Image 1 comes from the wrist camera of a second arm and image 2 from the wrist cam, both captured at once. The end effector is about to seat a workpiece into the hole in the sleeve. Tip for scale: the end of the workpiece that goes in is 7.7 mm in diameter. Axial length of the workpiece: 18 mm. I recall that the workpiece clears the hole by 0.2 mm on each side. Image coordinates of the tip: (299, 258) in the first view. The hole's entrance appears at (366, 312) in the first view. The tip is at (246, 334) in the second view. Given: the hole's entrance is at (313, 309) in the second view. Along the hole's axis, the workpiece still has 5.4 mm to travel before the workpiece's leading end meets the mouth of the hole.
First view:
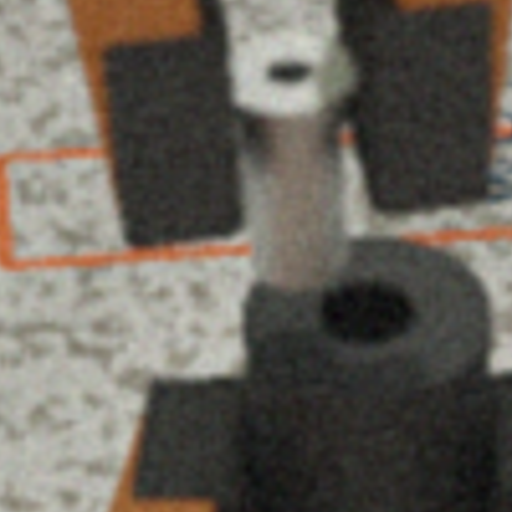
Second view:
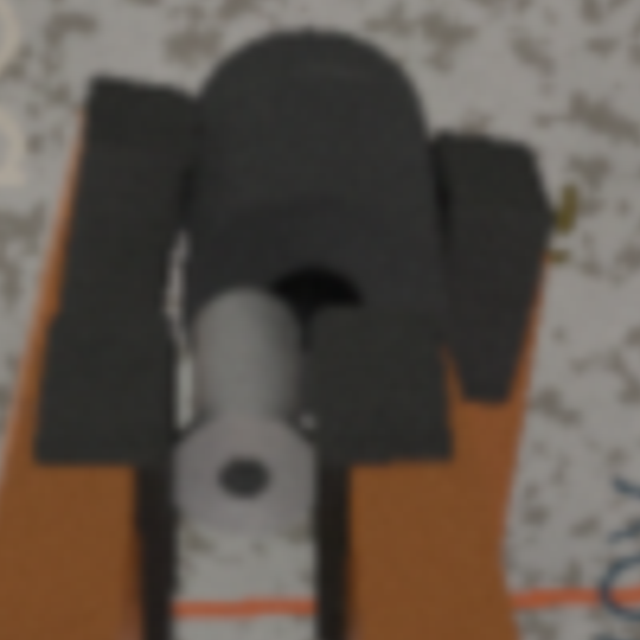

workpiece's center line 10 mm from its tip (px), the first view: (293, 155)
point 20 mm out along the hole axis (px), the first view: (360, 106)
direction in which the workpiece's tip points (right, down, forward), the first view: [0.01, 0.75, 0.67]
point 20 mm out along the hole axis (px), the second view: (317, 468)
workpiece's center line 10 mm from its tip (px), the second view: (245, 413)
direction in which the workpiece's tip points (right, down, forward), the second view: [0.01, -0.56, 0.83]
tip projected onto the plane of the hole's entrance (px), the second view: (246, 295)
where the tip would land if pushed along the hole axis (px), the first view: (302, 310)
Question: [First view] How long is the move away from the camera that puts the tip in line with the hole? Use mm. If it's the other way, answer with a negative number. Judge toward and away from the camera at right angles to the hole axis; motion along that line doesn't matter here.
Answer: -0.6
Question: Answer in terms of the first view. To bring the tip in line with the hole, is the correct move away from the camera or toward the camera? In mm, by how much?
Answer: toward, 0.6 mm
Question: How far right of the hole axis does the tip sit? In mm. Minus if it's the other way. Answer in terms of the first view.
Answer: -5.2
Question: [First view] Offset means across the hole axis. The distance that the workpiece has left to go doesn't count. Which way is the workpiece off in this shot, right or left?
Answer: It's off to the left.
